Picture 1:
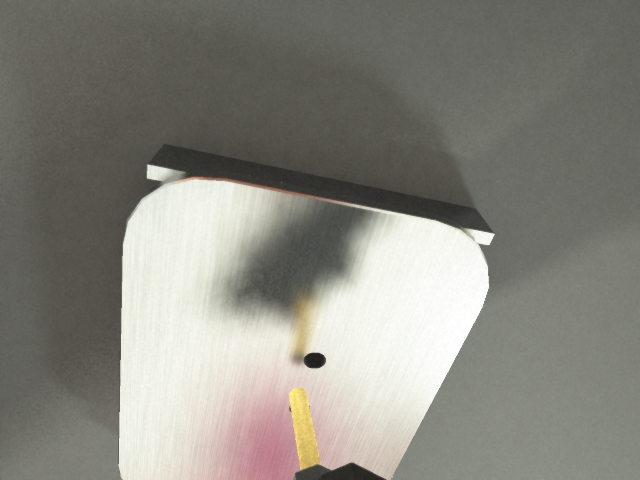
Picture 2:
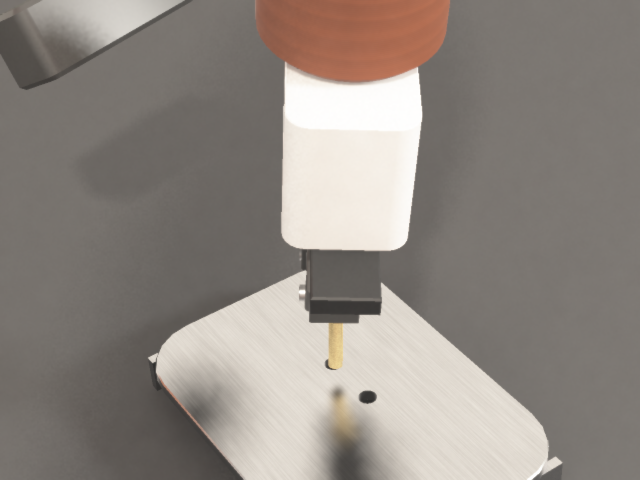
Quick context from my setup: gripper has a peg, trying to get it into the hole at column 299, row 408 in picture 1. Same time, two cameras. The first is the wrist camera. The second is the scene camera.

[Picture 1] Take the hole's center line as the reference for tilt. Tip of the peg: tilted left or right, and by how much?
Left by 8°
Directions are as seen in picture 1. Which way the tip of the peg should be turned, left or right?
It should be turned to the right.
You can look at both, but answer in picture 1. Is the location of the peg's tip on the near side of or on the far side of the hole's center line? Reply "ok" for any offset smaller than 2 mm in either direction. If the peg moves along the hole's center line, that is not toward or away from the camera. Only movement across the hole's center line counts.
Near side
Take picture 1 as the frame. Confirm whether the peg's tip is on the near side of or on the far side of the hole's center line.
Near side
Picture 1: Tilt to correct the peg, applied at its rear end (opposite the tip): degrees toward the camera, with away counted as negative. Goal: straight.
-4°
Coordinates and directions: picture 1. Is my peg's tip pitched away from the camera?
Yes.
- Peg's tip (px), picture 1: [297, 394]
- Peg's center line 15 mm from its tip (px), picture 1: [307, 446]
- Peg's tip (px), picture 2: [335, 364]
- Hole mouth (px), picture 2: [367, 397]
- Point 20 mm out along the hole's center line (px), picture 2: [365, 348]
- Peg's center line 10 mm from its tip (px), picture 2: [335, 337]
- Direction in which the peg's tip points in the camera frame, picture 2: [0.00, 0.87, 0.49]
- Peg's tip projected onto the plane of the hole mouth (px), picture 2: [336, 378]
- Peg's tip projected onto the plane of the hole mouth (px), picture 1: [297, 375]
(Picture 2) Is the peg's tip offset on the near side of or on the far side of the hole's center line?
Far side
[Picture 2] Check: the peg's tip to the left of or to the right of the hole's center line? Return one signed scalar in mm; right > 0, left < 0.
-9.1
